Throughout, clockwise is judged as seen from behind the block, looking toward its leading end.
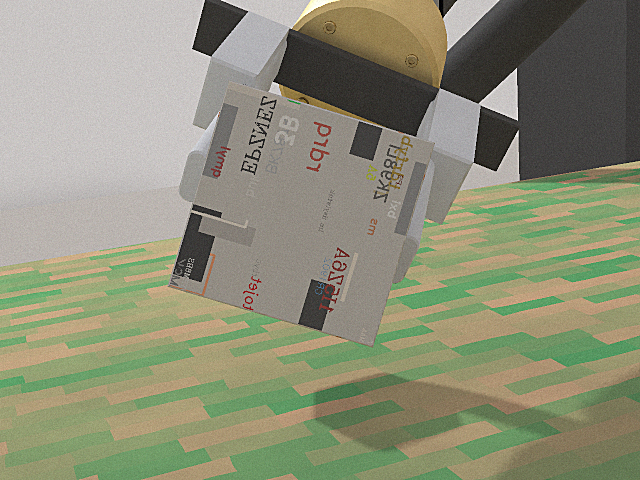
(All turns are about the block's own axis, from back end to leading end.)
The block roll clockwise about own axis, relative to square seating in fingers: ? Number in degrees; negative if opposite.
5
